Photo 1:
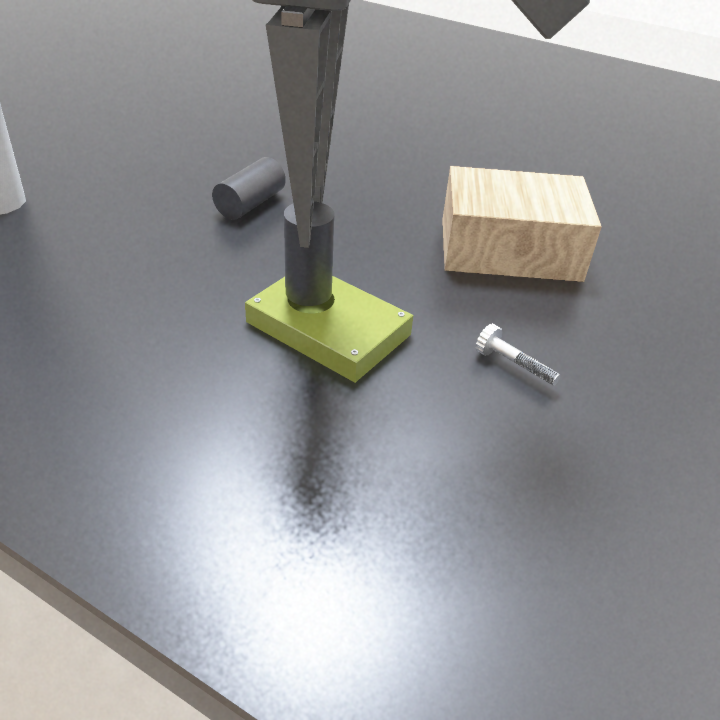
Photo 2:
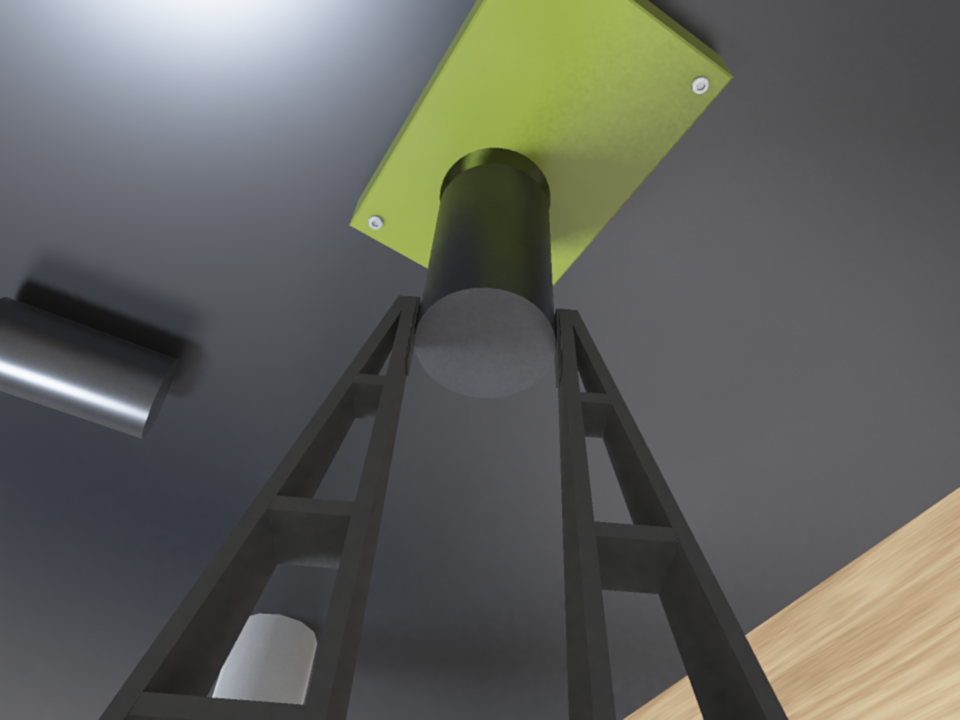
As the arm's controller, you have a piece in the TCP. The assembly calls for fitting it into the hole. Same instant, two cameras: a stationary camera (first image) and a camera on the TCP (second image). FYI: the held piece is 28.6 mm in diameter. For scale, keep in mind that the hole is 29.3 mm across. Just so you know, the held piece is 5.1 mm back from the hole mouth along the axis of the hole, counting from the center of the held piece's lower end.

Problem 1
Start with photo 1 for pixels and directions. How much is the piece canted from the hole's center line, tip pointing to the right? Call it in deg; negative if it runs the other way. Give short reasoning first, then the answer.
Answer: Tip at [308, 291]
30 mm back along its center line: [308, 250]
If it were straight, that would be at [308, 250]
The difference has a component of 0.0 px to the right
At about 1.71 px/mm, that's 0.0 / 1.71 = 0.0 mm
Its rear end leans asin(0.0 / 30) = 0° that way
=> 0
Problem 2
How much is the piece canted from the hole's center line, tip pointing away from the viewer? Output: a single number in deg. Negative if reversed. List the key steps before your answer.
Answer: Tip at [308, 291]
30 mm back along its center line: [308, 250]
If it were straight, that would be at [308, 250]
The difference has a component of 0.0 px toward the viewer
At about 0.93 px/mm, that's 0.0 / 0.93 = 0.0 mm
Its rear end leans asin(0.0 / 30) = 0° that way
=> 0
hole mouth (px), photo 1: [311, 298]
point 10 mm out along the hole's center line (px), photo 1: [311, 285]
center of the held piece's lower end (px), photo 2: [493, 215]
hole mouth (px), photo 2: [494, 200]
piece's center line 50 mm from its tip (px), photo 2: [485, 332]
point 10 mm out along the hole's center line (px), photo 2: [493, 219]
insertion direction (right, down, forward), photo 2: [0.05, -0.64, 0.77]
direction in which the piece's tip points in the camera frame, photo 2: [0.05, -0.64, 0.77]
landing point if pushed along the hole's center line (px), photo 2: [494, 205]
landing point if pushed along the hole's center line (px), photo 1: [308, 298]
